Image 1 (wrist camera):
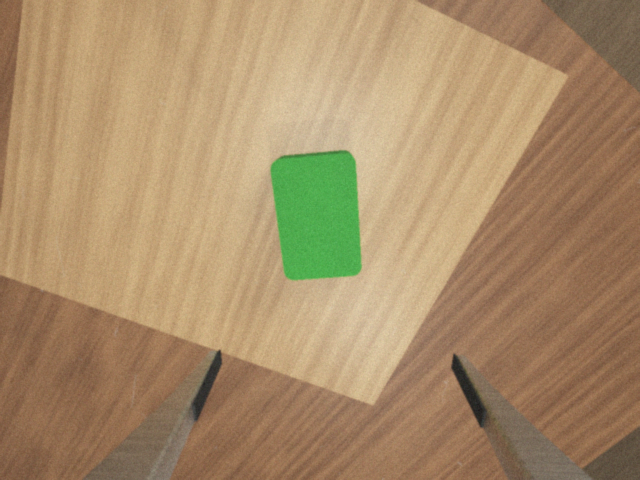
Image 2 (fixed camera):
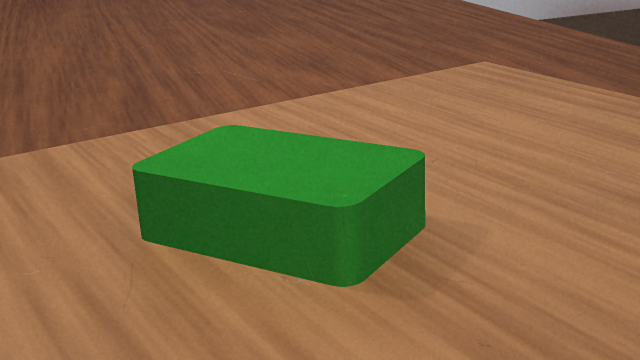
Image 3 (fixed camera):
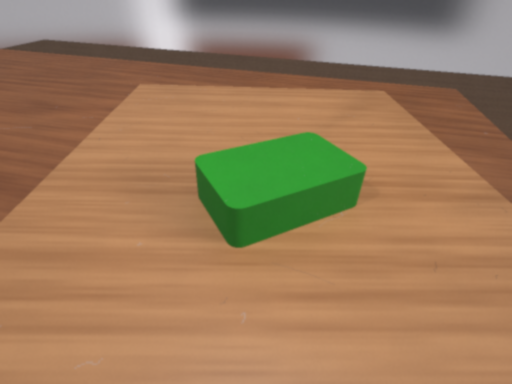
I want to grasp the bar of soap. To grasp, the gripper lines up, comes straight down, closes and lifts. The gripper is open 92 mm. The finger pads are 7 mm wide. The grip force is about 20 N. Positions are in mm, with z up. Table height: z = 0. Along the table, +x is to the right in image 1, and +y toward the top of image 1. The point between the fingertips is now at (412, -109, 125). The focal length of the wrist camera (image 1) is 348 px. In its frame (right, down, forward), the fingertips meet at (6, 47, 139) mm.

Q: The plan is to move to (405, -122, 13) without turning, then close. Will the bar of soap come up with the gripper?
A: No.

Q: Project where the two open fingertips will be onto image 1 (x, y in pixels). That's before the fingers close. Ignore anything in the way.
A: (258, 271) and (387, 272)

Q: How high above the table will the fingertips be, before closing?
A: 13 mm

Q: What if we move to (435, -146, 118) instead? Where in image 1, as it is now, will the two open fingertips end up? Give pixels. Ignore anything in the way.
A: (284, 415) and (488, 419)

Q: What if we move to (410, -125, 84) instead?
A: (242, 332) and (418, 335)

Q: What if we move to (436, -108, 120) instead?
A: (283, 347) and (508, 351)
